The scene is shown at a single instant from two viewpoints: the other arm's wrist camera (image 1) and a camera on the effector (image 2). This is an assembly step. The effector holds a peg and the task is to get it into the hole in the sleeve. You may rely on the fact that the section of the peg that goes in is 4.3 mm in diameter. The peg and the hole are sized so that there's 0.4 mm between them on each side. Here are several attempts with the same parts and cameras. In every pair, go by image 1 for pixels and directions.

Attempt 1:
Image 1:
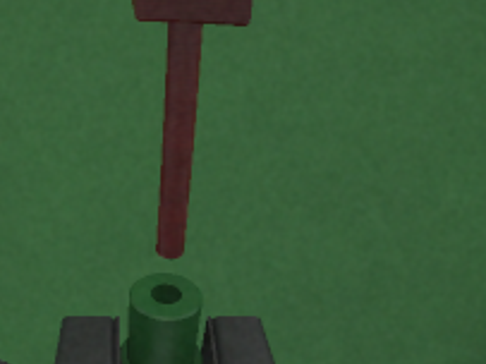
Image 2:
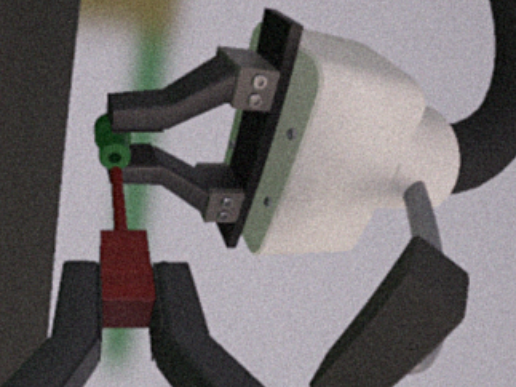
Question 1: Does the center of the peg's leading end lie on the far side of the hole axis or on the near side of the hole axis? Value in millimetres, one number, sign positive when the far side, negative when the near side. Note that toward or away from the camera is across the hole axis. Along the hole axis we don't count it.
0

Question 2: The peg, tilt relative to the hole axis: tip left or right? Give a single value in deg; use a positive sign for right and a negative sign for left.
0

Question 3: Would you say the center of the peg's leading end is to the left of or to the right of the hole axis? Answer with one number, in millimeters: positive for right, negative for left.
0

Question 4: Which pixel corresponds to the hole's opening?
(166, 293)

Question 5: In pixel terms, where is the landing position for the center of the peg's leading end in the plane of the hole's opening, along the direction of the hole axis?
(166, 293)

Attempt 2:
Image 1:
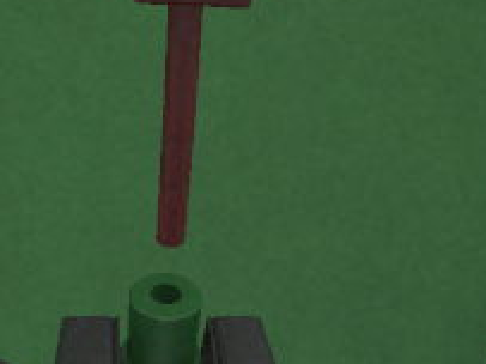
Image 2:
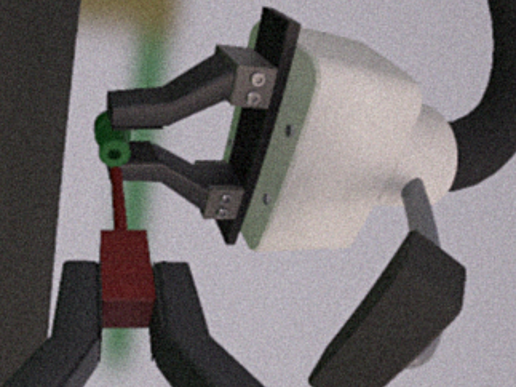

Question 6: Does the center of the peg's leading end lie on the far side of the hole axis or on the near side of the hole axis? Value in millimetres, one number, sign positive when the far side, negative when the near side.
0

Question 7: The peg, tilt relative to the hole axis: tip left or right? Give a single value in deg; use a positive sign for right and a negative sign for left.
0

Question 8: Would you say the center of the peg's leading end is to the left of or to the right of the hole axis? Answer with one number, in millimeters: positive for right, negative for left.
0

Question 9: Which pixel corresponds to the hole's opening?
(166, 293)

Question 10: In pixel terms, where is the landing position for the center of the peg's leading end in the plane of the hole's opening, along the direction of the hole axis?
(165, 293)

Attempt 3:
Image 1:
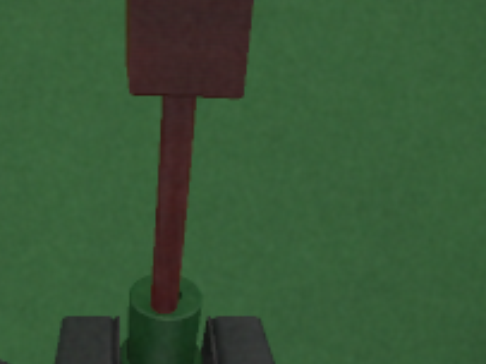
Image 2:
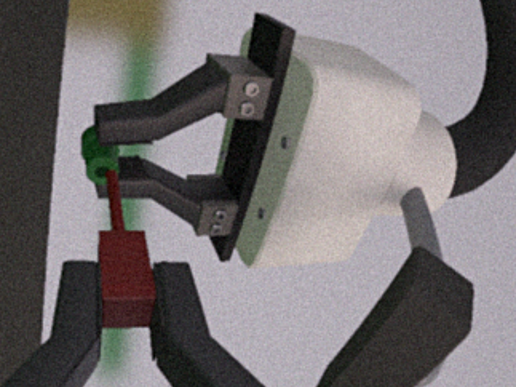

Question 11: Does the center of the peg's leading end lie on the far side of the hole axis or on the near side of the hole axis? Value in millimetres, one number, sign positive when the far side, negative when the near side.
-3

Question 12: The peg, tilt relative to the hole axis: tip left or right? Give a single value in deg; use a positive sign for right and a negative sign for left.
0

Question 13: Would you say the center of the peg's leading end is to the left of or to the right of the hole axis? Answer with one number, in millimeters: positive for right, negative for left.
0

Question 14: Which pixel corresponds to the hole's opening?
(166, 293)

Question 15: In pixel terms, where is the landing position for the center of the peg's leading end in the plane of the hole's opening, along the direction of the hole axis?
(163, 307)

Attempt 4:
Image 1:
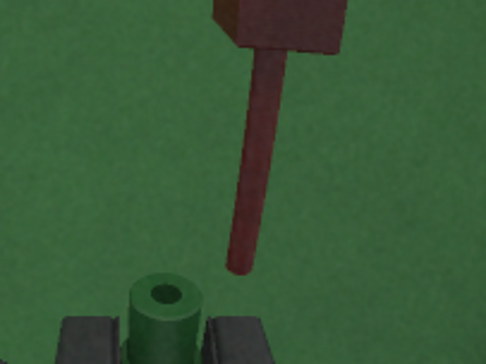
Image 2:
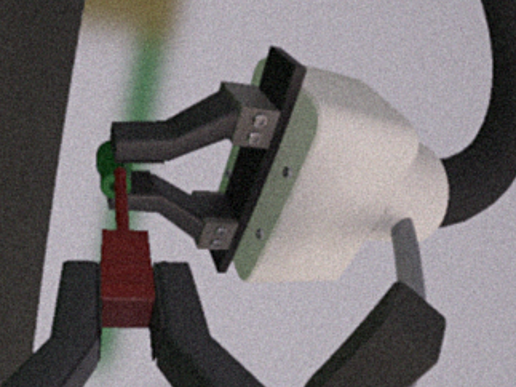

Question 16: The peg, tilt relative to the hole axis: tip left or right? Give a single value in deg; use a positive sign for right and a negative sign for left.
0

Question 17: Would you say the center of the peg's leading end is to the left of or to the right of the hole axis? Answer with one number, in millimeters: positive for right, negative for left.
11

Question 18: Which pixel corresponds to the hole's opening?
(166, 293)

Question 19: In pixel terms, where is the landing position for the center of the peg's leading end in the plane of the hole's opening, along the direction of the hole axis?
(233, 295)
